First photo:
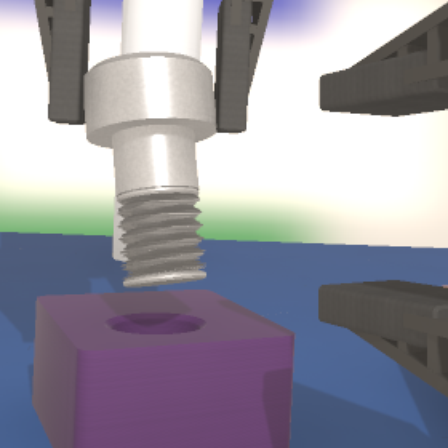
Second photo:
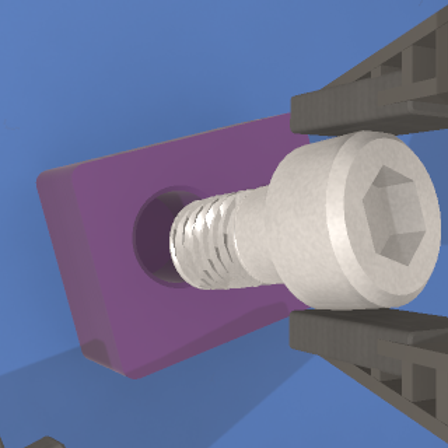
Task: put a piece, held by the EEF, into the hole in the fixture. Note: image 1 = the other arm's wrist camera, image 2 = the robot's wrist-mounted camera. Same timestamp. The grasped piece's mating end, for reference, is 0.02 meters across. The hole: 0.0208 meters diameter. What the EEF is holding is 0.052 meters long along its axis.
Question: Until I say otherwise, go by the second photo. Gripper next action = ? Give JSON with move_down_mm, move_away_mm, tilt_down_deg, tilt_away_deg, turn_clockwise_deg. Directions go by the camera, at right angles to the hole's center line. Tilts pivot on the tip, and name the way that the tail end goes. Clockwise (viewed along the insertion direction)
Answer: {"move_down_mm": -1.6, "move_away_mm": -1.2, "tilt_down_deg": 8, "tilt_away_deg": -12, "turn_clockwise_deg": 0}
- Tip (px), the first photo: [165, 282]
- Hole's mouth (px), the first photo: [156, 322]
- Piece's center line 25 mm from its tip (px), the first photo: [156, 177]
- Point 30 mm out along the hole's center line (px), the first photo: [162, 193]
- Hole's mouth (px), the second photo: [181, 236]
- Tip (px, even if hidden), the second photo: [204, 245]
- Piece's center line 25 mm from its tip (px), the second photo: [285, 232]
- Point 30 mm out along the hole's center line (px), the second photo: [247, 239]
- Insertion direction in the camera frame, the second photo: [-0.54, 0.02, 0.84]
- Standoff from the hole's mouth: 9.2 mm
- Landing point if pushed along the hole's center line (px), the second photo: [185, 244]
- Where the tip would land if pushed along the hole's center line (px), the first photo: [163, 321]
